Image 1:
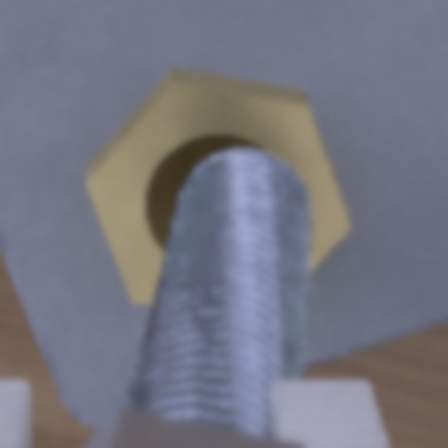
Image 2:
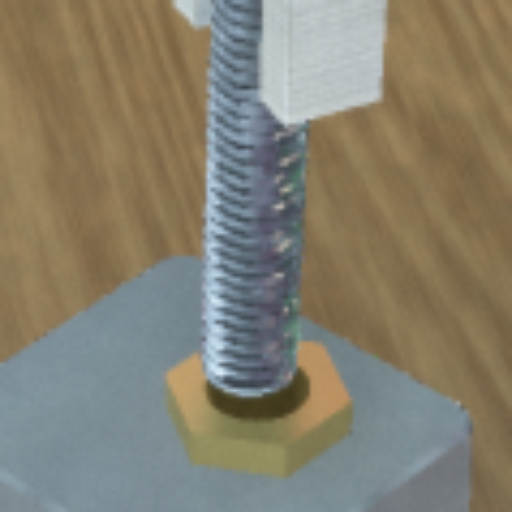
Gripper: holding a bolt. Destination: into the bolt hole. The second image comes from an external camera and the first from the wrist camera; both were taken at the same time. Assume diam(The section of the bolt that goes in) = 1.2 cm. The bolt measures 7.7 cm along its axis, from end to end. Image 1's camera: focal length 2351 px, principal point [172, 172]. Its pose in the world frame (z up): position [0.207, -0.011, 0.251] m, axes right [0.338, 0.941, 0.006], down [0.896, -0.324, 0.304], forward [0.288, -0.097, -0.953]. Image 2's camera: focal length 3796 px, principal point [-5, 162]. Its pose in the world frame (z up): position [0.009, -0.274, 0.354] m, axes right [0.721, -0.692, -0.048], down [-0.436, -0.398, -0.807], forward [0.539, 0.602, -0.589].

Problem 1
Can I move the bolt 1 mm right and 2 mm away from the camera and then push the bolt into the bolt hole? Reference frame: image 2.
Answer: No. That move goes the wrong way. Tilt the bolt's rear end 2 degrees left and 5 degrees away from the camera, pivoting on its tip. Shift the bolt 1 mm right and 2 mm towards the camera. Then guide it straight in.
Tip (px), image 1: [246, 211]
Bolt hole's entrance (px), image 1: [218, 205]
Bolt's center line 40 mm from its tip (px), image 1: [214, 391]
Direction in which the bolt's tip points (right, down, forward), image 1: [0.08, -0.30, 0.95]
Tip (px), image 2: [248, 366]
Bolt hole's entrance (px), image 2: [257, 387]
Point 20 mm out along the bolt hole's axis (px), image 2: [256, 258]
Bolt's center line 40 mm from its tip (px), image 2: [258, 118]
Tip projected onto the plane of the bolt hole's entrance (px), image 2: [248, 376]
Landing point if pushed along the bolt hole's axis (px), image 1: [245, 204]
